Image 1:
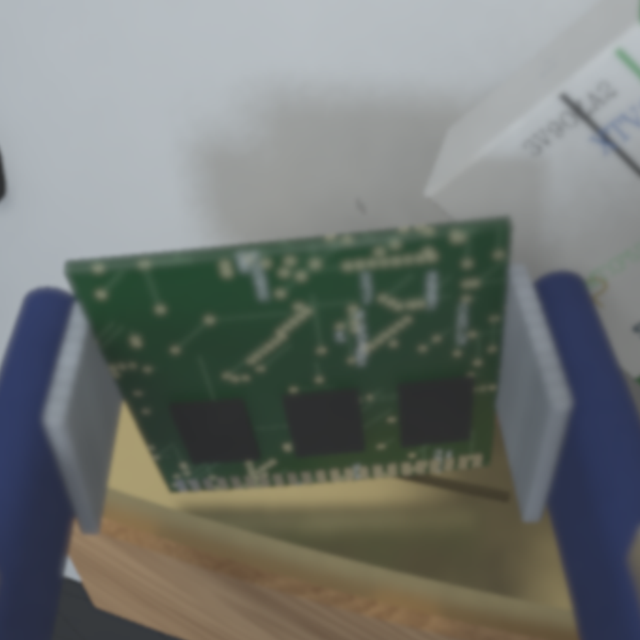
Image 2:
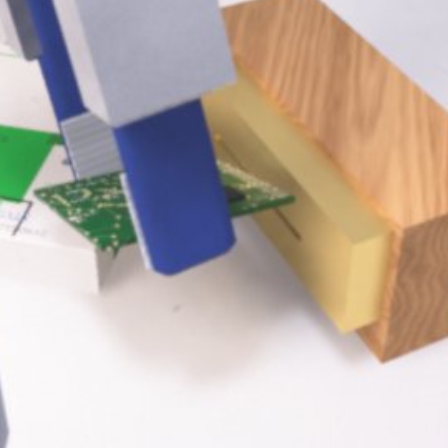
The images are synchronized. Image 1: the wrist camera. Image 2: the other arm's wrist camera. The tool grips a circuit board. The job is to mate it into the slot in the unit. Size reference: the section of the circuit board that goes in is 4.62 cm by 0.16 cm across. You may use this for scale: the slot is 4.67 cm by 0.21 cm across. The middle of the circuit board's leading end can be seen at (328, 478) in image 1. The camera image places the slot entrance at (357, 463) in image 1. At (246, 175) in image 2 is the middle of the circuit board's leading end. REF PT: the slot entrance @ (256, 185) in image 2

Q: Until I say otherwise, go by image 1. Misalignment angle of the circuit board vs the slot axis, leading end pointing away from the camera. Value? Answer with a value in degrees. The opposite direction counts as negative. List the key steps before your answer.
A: Leading end at (328, 478)
30 mm back along its center line: (305, 358)
If it were straight, that would be at (320, 337)
The difference has a component of 18.6 px closer to the camera
At about 6.27 px/mm, that's 18.6 / 6.27 = 3.0 mm
Its rear end leans asin(3.0 / 30) = 6° that way, so its leading end points farther from the camera
Final answer: 6
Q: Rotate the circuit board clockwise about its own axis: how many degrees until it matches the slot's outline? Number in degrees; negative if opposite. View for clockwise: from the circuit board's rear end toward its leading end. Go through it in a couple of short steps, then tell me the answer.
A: Across its leading end, its midline runs from (172, 488) to (486, 462)
Matched to the slot, that would run from (185, 441) to (484, 513)
So it's rolled about 21° counterclockwise
Final answer: 21
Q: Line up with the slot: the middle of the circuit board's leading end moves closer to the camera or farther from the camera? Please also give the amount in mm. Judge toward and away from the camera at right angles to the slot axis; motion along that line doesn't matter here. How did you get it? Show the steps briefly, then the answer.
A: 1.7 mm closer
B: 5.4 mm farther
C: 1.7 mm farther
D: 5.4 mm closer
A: Image 1: leading end at (328, 478), slot at (357, 463)
Image 2: leading end at (246, 175), slot at (256, 185)
Let g be the gap along the axis, d the offset away from image 1's camera, and s the offset to the right in image 1
s ≈ -4.3 mm
In image 1 it looks -2.2 mm out along the axis: 0.57 g + 0.82 d + 0.02 s = -2.2
In image 2 it looks 1.5 mm out along the axis: 0.93 g + 0.16 d + 0.34 s = 1.5
Solving: g = 4.1 mm, d = -5.4 mm
Final answer: B
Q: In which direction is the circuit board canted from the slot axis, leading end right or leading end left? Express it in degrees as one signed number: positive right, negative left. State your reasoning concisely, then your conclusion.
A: Leading end at (328, 478)
30 mm back along its center line: (305, 358)
If it were straight, that would be at (320, 337)
The difference has a component of 15.5 px left
At about 8.52 px/mm, that's 15.5 / 8.52 = 1.8 mm
Its rear end leans asin(1.8 / 30) = 3° that way, so its leading end points right
Final answer: 3
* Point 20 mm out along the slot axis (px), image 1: (356, 378)
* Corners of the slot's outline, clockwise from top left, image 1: (217, 421), (511, 491), (508, 503), (212, 431)
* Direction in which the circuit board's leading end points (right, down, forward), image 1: [0.13, 0.74, 0.66]
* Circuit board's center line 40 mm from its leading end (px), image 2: (101, 209)
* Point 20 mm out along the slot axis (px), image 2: (187, 207)
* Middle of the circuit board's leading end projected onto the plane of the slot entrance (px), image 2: (260, 170)
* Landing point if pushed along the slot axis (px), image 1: (329, 494)
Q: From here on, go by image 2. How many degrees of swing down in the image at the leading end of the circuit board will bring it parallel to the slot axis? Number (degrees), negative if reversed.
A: -4
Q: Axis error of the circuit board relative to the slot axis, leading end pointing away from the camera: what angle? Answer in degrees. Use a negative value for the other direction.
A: 6
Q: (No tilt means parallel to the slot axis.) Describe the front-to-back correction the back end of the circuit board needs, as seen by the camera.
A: Leaning away from the camera
